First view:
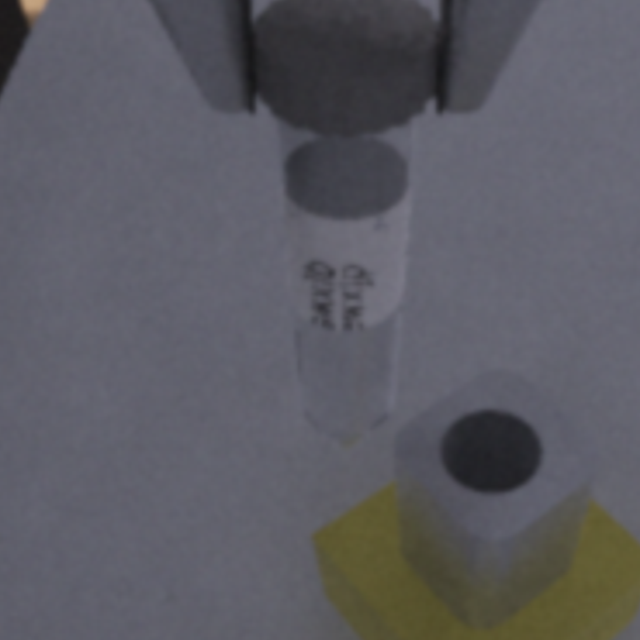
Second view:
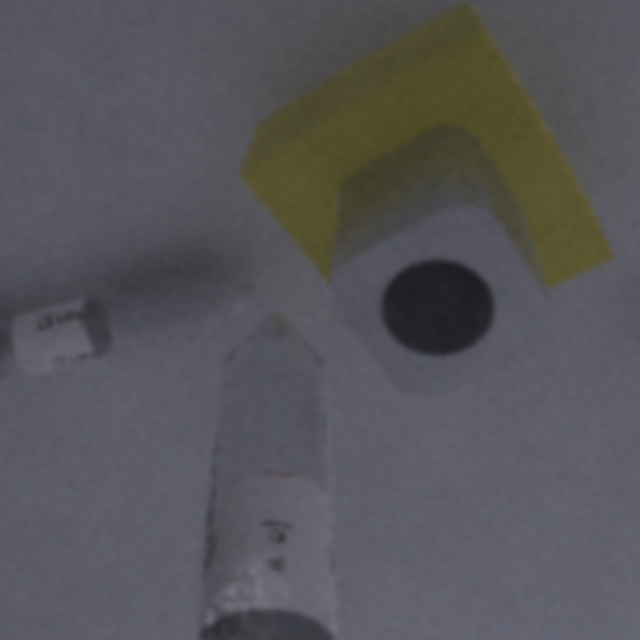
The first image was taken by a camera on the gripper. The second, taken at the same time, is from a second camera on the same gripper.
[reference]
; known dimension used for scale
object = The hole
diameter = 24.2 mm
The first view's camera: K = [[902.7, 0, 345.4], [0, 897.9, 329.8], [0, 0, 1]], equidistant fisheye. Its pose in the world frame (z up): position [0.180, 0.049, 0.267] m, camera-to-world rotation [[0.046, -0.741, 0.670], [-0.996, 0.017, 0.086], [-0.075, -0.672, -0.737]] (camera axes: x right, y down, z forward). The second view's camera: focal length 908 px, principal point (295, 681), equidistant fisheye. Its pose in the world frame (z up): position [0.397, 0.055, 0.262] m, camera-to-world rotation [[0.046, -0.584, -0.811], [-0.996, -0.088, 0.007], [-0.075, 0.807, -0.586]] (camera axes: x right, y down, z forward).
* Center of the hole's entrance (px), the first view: (491, 450)
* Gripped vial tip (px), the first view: (345, 439)
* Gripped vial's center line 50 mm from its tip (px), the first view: (345, 297)
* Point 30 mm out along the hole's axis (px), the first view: (498, 369)
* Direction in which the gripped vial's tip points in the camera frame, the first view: [0.00, 0.62, 0.79]
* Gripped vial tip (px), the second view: (274, 323)
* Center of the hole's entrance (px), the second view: (437, 309)
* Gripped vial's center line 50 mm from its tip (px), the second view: (270, 499)
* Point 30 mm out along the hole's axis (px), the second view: (444, 390)
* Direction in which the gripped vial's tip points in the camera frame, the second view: [0.00, -0.85, 0.53]
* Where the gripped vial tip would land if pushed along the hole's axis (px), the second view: (278, 303)
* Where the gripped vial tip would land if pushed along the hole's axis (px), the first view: (348, 460)
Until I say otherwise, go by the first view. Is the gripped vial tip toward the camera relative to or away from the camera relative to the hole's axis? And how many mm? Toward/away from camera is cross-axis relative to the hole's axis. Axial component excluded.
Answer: Toward, 1.8 mm
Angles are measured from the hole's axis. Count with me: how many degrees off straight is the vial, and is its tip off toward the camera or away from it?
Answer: 4 degrees, away from the camera.
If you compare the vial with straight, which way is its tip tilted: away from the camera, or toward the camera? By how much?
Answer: Away from the camera, 4 degrees
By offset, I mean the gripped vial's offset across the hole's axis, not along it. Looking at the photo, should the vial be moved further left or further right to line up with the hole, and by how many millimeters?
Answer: Further right, 33.4 mm
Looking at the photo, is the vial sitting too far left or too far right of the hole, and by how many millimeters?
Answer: Too far left, 33.4 mm
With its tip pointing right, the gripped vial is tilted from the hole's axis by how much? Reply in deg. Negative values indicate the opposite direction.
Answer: -4
